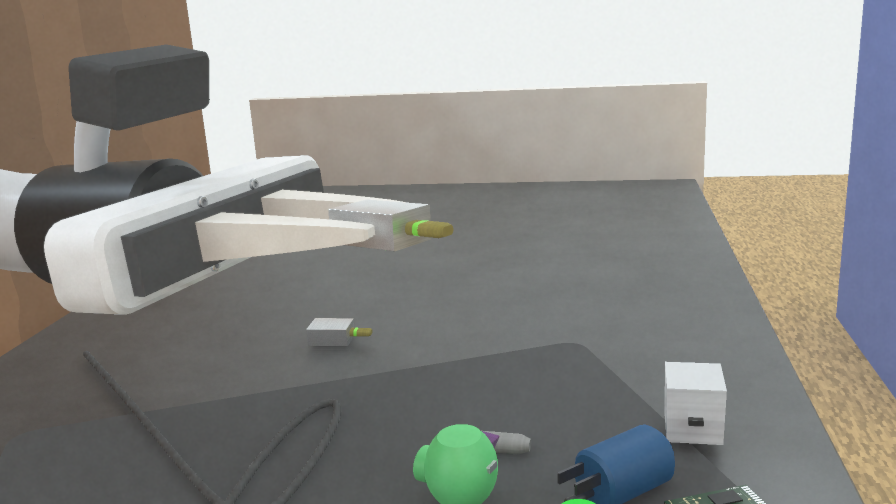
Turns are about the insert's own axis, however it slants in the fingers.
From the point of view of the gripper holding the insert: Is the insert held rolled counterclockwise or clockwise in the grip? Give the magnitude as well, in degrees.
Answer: 3.8° counterclockwise
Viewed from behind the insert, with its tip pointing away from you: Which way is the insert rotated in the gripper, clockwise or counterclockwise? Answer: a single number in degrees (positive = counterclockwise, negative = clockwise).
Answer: 3.8
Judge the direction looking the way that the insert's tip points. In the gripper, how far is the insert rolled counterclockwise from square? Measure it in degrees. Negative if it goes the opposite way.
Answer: 3.8
